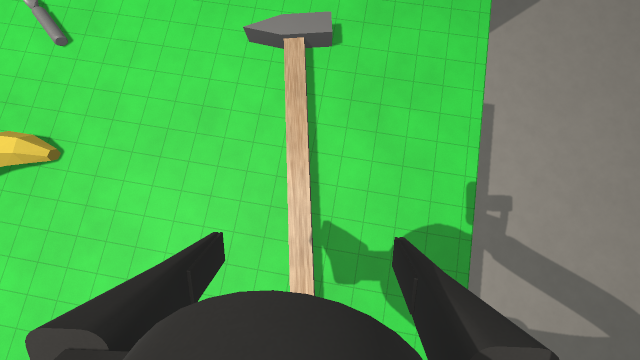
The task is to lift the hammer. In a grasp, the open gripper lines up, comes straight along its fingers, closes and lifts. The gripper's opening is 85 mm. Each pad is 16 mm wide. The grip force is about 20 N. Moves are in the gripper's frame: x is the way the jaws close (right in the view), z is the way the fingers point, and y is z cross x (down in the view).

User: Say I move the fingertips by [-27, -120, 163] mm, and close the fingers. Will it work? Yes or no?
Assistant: Yes

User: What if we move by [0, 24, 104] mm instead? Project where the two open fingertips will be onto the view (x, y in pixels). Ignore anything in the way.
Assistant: [269, 212] and [365, 215]

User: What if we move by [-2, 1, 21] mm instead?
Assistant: [234, 229] and [381, 233]
